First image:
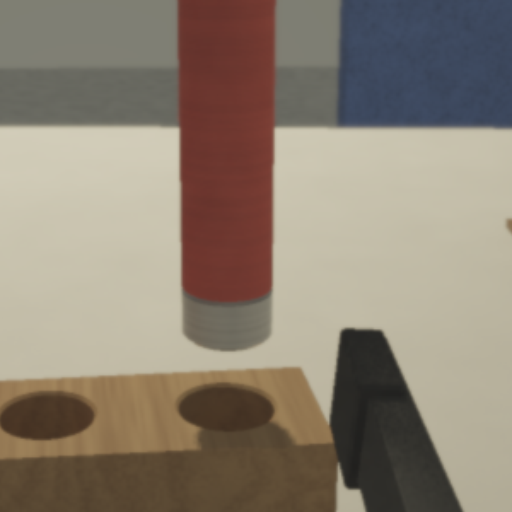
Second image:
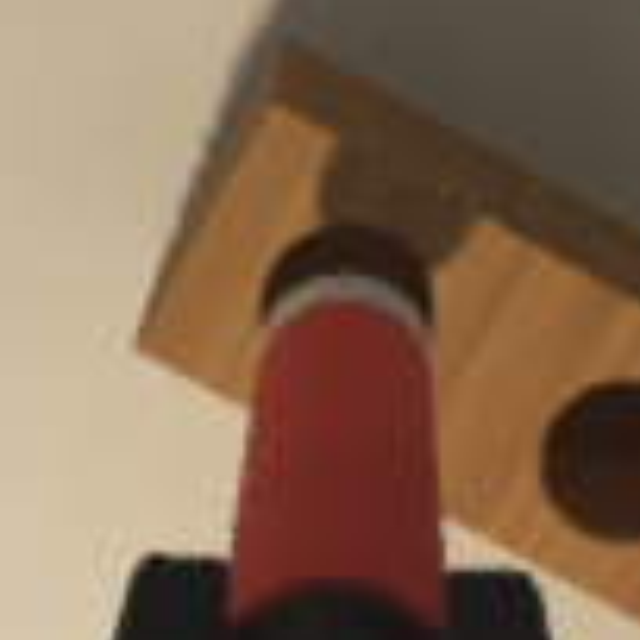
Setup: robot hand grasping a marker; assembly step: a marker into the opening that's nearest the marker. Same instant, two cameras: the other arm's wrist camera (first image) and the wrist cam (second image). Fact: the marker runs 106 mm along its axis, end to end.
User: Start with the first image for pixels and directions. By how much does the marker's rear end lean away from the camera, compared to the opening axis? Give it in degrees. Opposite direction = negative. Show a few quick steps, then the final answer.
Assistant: Leading end at (226, 334)
50 mm back along its center line: (226, 85)
If it were straight, that would be at (226, 85)
The difference has a component of 0.0 px away from the camera
At about 1.11 px/mm, that's 0.0 / 1.11 = 0.0 mm
Its rear end leans asin(0.0 / 50) = 0° that way
Final answer: 0

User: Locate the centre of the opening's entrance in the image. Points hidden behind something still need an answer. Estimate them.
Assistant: (226, 405)

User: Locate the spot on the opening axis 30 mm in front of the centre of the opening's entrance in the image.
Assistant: (226, 266)

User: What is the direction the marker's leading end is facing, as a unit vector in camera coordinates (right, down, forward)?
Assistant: [0.04, 0.96, 0.28]

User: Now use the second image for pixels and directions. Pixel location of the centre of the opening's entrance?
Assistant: (348, 308)

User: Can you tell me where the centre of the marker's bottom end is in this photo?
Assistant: (344, 352)

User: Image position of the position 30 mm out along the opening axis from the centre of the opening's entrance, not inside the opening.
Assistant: (345, 398)

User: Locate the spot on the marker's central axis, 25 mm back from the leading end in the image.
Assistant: (341, 436)

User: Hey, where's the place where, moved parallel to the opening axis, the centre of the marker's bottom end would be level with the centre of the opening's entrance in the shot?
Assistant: (346, 308)

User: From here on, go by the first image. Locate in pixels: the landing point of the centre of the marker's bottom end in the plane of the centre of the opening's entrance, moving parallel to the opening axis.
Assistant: (226, 405)
